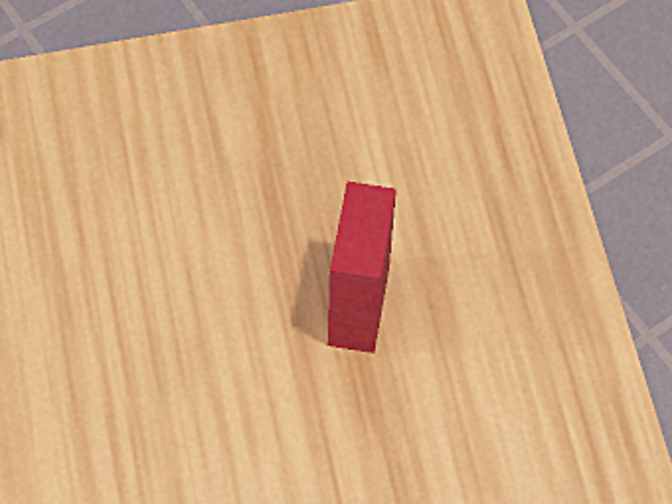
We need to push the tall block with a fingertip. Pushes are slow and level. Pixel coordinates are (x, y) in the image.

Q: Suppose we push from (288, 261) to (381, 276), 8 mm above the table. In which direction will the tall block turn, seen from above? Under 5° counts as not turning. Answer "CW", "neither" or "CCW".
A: CW
